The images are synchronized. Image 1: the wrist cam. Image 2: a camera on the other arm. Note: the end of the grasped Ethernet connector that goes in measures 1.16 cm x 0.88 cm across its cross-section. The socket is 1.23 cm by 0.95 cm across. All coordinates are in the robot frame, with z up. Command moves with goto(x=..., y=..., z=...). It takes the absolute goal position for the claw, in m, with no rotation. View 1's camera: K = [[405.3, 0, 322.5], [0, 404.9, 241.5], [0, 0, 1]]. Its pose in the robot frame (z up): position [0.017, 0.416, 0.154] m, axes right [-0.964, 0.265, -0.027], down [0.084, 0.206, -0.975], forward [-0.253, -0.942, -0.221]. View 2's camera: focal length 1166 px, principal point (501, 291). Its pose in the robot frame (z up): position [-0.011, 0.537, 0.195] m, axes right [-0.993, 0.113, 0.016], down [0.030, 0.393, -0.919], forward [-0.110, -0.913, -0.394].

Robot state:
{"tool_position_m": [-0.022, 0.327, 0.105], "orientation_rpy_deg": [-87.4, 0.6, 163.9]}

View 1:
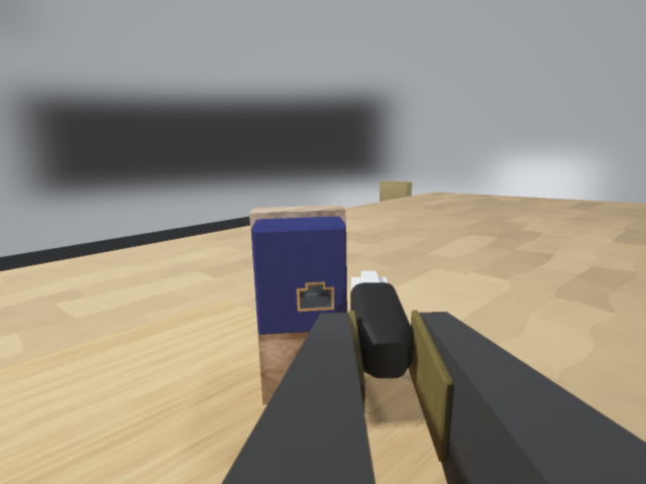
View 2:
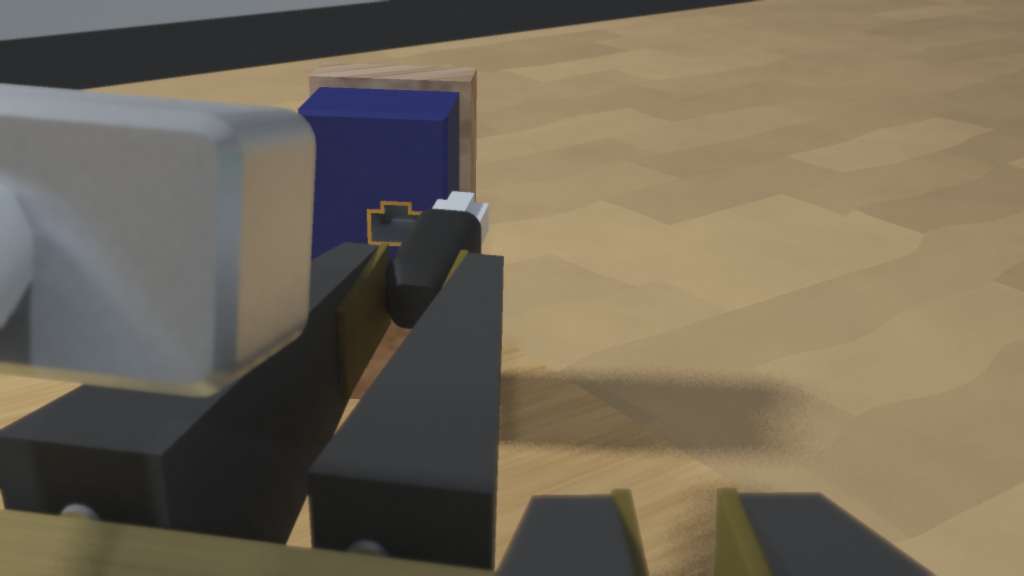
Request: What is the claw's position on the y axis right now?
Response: 0.327

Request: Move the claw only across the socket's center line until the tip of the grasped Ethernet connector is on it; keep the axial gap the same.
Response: goto(x=-0.005, y=0.324, z=0.096)
